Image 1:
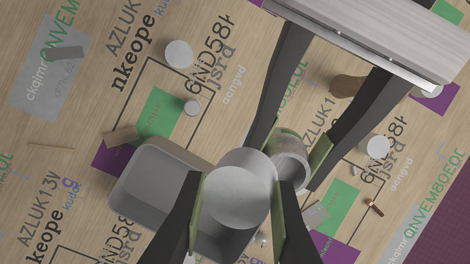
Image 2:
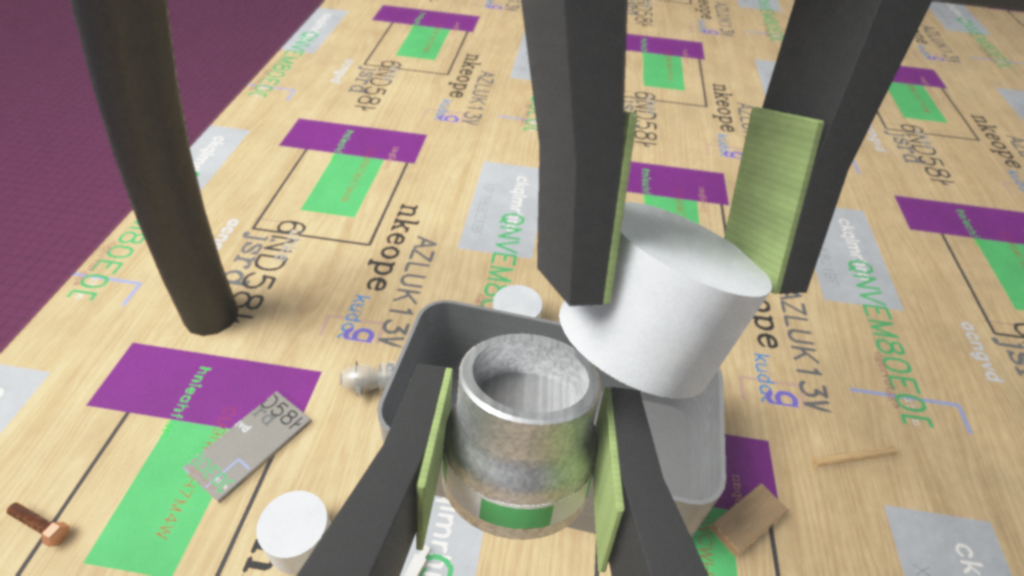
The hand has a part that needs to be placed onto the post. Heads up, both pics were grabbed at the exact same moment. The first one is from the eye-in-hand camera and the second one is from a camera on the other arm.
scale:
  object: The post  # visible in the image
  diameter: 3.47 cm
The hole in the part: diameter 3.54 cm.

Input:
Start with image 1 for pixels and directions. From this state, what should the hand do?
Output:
Tilt the part's tail end 13° to the right and 7° further from the camera, pivoting on its leading end. Shift the part 24.3 mm to the right and 7.2 mm further from the camera. Then guide it straight on.
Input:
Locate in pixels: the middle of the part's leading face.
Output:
[247, 175]
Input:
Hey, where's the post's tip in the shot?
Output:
[284, 175]
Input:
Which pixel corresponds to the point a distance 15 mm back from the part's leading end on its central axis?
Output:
[241, 186]
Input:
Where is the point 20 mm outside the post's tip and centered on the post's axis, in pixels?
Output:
[288, 192]
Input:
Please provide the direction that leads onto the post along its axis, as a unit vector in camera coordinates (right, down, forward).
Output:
[0.04, -0.40, 0.91]
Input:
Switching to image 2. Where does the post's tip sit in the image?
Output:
[530, 372]
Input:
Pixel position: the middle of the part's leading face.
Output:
[633, 342]
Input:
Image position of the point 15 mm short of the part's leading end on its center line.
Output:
[661, 293]
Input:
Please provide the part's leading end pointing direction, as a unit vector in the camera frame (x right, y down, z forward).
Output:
[-0.35, 0.82, 0.46]
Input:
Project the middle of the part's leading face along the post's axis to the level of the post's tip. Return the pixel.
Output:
[627, 366]
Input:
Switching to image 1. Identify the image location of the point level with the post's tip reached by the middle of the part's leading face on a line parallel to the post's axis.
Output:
[247, 169]
